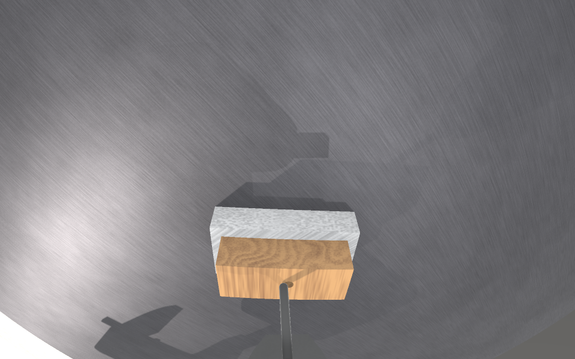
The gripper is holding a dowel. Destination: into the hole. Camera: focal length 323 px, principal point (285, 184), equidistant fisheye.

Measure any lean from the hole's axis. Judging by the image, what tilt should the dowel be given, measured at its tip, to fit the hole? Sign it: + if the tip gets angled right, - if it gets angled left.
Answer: 2.2°
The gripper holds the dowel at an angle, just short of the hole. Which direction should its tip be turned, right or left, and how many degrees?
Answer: Right, 2.2 degrees
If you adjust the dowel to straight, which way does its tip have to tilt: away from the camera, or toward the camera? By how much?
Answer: Toward the camera, 2.9 degrees
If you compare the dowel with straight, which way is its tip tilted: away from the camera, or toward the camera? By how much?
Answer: Away from the camera, 2.9 degrees
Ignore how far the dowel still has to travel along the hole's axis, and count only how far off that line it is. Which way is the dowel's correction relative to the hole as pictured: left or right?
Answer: Right
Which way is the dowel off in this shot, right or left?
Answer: It's off to the left.
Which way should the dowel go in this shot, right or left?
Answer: It should go right.
